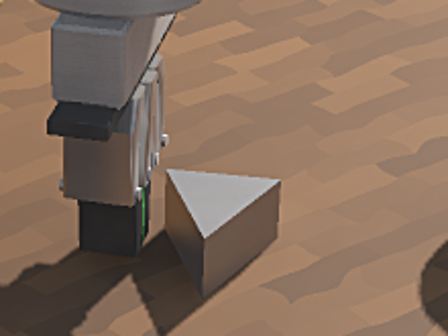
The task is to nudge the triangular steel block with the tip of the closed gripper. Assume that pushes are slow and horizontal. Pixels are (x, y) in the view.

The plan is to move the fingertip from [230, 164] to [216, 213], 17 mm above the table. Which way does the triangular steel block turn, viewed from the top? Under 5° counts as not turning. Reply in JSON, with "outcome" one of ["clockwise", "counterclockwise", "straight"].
{"outcome": "straight"}
